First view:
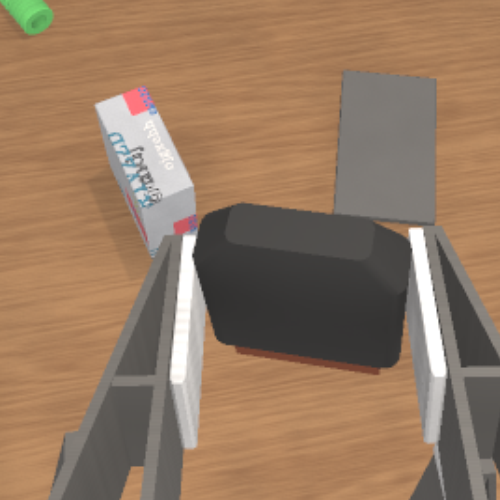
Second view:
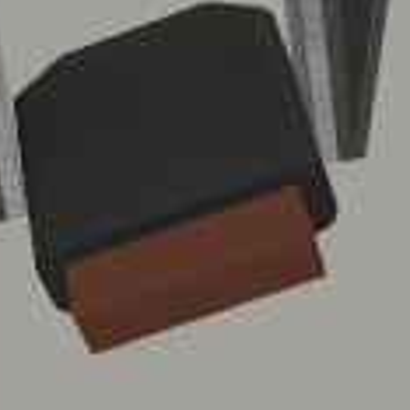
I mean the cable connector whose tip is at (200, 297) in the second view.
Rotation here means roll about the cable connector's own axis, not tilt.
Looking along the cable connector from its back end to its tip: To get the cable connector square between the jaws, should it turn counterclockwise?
Yes

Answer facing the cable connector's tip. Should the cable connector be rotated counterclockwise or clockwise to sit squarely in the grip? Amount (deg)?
11 degrees clockwise

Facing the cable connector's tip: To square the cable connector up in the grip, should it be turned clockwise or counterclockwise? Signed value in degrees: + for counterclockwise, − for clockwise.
-11
